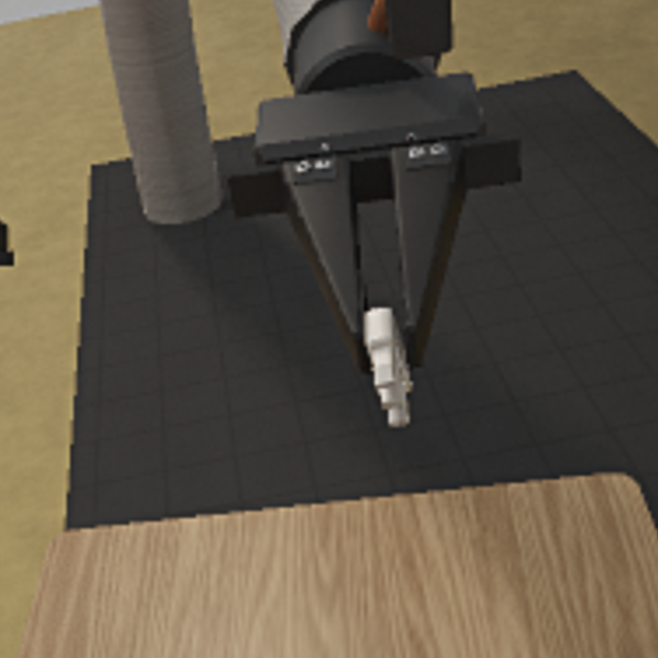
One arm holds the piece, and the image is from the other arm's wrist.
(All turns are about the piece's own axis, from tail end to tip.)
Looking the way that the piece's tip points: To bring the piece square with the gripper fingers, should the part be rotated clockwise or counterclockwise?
counterclockwise
